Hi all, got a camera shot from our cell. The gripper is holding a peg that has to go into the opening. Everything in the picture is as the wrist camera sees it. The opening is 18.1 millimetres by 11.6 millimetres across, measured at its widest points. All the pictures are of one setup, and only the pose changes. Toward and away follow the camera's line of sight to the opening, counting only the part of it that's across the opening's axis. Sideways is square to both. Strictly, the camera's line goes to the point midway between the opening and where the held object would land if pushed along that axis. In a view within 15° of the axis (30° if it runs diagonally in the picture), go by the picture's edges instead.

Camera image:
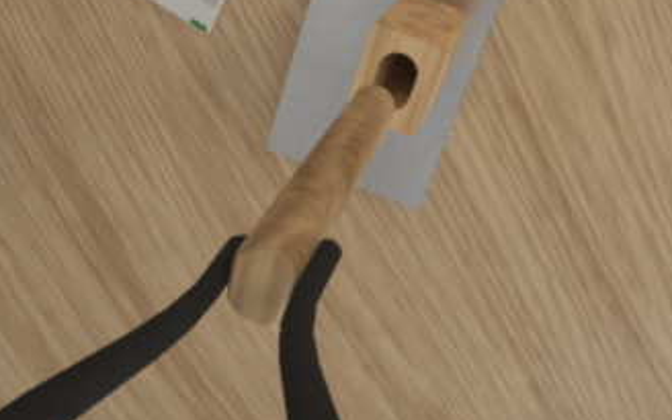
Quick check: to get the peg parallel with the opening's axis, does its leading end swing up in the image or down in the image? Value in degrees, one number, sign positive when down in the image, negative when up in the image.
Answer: 0

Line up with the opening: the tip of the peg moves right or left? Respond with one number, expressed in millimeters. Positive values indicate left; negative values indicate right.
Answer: +0.1

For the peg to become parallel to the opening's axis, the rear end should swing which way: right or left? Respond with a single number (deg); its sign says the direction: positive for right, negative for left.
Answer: 0

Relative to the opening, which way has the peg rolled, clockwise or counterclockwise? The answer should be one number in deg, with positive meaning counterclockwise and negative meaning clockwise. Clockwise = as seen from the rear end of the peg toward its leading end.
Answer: 0

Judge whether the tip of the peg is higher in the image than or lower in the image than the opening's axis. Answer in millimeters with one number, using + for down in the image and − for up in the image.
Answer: -0.2

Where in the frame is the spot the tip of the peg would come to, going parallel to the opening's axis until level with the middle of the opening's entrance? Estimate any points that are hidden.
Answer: [394, 81]

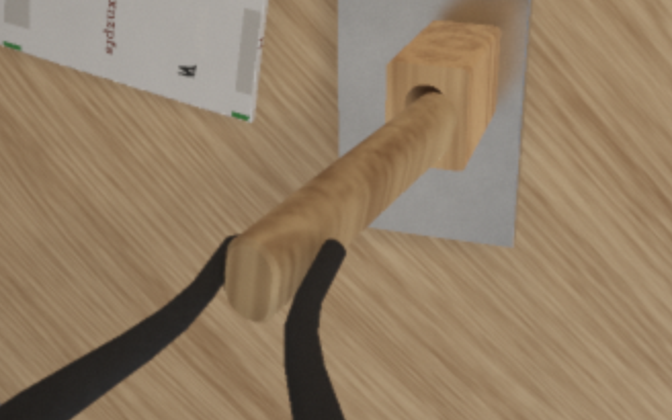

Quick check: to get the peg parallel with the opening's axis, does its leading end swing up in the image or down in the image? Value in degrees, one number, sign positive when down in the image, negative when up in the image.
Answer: -1

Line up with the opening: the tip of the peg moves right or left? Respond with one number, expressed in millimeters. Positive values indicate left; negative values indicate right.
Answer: +4.8

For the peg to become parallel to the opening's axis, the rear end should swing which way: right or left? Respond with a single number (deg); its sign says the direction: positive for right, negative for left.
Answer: +9

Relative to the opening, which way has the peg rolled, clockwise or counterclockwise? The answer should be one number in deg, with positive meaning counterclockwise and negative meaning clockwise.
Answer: -12

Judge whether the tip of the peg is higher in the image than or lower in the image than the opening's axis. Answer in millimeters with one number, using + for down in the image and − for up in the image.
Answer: -1.6

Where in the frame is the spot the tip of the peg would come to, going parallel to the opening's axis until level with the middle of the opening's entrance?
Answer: [443, 112]

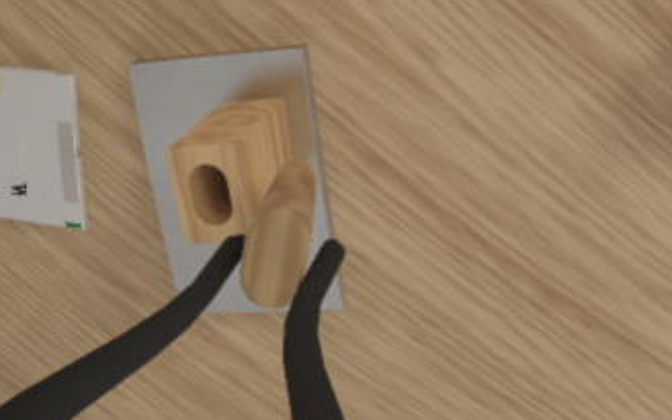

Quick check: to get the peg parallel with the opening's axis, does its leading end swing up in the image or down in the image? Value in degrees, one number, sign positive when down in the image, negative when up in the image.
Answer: -13

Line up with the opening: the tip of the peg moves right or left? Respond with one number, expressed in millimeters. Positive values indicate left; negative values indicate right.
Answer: +25.1

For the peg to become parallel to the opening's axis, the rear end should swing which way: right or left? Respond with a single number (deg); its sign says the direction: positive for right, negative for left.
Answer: -14

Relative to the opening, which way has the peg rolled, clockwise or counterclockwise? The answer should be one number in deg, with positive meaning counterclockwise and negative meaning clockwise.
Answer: -19

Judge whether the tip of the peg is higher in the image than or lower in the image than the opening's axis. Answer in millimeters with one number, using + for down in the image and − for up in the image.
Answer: -1.6

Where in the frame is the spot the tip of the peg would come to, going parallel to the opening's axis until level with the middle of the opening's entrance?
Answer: [296, 189]

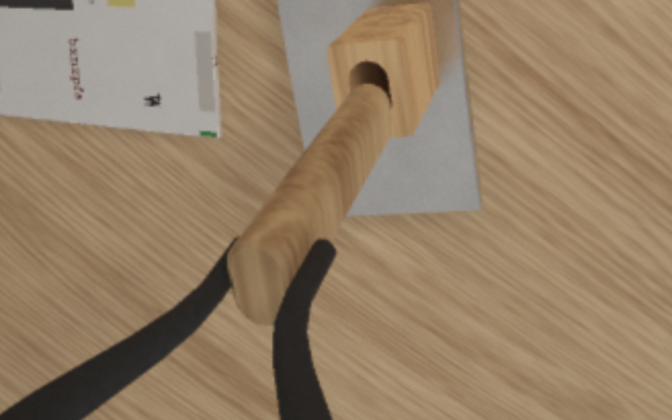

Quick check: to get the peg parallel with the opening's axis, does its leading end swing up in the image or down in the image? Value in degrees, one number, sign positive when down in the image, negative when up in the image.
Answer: 0

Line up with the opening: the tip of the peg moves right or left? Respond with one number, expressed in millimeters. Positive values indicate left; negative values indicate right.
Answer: +5.9

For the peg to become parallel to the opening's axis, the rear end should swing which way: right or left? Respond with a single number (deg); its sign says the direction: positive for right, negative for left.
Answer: 0

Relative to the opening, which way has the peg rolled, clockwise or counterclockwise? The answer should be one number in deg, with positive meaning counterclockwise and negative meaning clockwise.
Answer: -5

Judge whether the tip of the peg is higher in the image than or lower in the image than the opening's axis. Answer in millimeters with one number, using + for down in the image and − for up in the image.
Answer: -1.5

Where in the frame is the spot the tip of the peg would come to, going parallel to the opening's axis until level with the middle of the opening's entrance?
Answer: [390, 86]

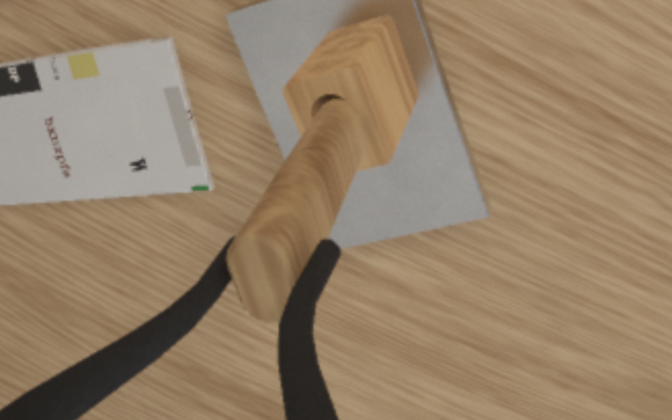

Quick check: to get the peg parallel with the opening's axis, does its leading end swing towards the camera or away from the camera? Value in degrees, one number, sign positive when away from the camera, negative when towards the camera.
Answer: -9

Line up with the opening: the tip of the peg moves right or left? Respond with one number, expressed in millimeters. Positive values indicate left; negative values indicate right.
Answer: +2.0

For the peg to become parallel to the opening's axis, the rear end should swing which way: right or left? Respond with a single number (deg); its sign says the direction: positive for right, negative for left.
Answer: 0

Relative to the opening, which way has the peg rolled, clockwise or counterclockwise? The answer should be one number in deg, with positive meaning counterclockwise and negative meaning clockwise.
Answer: -6

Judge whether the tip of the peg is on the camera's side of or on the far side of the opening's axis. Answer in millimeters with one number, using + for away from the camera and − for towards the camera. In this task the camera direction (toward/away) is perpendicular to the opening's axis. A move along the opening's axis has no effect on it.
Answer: -2.3

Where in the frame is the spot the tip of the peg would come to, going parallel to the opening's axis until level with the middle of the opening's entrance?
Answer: [347, 122]

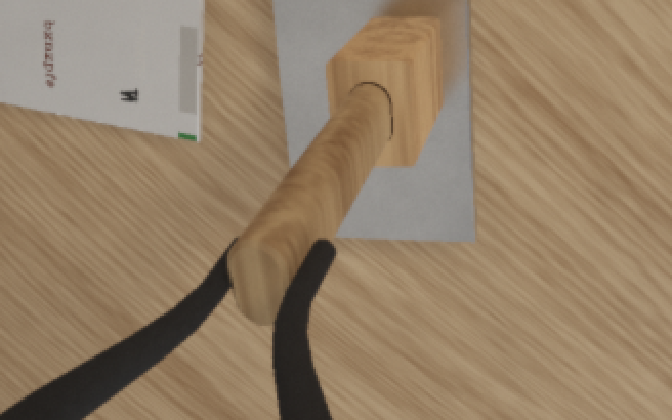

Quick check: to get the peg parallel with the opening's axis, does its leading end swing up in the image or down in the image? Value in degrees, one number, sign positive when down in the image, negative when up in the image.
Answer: 0

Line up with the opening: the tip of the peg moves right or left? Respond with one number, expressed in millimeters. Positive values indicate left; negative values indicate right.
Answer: 0.0

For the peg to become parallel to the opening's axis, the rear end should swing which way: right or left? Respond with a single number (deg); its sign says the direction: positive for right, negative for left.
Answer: 0

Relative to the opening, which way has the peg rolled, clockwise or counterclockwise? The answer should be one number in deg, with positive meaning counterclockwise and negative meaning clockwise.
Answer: 0

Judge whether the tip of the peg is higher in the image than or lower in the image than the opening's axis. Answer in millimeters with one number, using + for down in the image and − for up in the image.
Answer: 0.0

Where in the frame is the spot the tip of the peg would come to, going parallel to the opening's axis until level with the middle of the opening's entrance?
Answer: [370, 115]

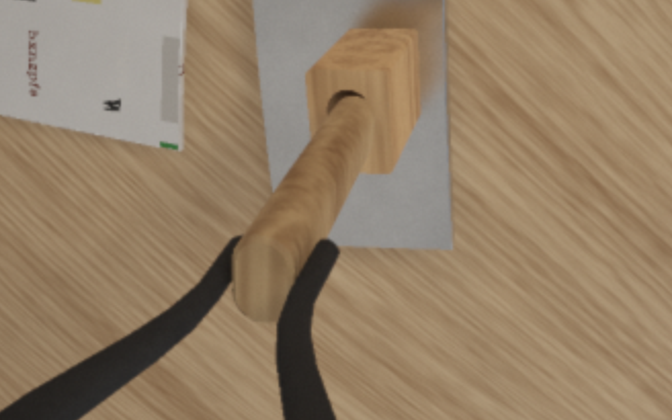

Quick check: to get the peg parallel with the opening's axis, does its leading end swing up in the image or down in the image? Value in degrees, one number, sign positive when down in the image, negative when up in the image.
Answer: -2

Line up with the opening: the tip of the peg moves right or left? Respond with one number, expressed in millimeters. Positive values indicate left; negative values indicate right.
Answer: +1.8

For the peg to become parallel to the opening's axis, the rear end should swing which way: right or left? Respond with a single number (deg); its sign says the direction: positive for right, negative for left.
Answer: -2

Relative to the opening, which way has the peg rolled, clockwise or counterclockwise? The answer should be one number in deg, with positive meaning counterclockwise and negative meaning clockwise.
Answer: -10

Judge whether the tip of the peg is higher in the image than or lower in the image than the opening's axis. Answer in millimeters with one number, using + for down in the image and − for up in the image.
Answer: +0.3

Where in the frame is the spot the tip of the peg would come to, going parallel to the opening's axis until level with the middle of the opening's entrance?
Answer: [356, 124]

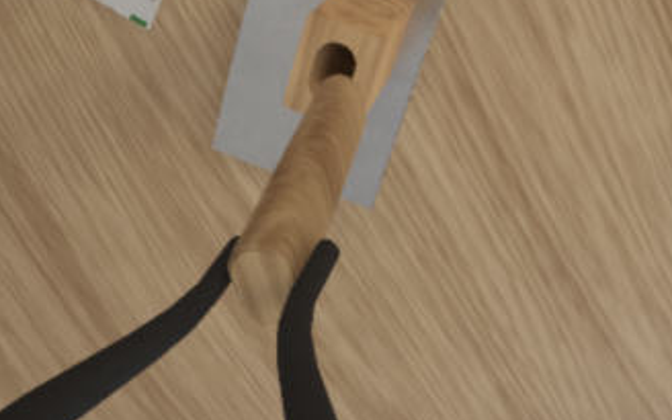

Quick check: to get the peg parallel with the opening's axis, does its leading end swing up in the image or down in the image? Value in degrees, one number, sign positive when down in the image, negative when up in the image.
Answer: +2

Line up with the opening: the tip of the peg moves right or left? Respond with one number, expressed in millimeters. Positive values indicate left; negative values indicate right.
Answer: +5.9

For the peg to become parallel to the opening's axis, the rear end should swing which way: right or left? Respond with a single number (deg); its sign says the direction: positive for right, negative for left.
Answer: -4

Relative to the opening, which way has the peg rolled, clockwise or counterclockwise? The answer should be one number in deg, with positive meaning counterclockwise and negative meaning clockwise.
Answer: +29

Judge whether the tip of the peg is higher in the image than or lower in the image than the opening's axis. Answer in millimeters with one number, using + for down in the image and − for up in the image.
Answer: +4.6

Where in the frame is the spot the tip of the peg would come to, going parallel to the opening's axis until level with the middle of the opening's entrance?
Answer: [354, 89]
